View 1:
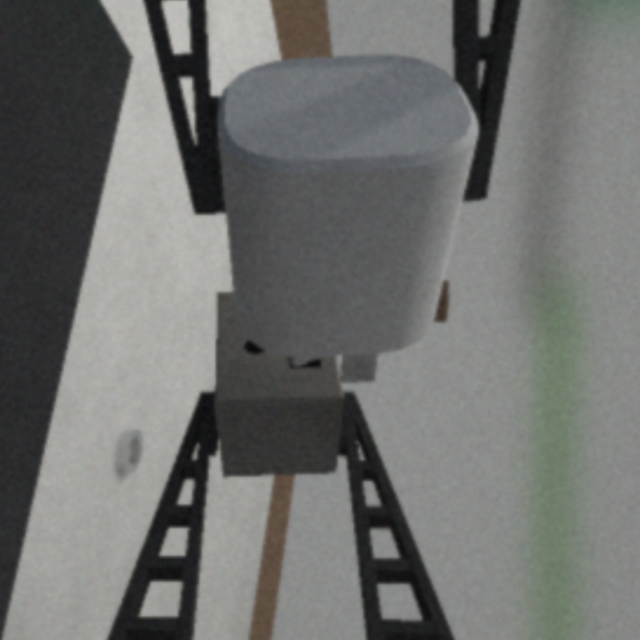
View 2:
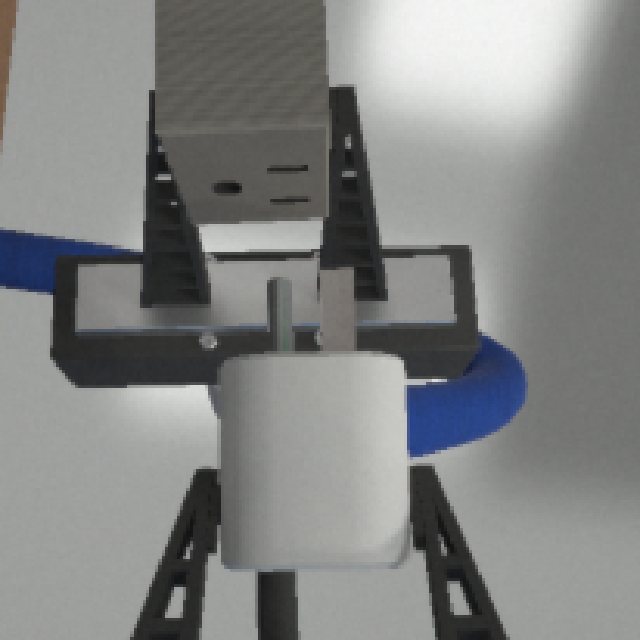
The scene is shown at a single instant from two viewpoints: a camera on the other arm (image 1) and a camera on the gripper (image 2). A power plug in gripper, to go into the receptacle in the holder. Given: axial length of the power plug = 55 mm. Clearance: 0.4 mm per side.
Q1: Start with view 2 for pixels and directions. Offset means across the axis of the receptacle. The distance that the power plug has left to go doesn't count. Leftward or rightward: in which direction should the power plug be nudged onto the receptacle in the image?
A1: Leftward

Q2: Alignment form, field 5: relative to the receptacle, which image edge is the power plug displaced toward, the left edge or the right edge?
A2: Right edge

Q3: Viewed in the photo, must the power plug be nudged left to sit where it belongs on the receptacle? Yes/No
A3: Yes

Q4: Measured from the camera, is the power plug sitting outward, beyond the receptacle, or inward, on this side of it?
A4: Outward

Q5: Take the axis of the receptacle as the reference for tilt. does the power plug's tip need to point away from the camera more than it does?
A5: yes
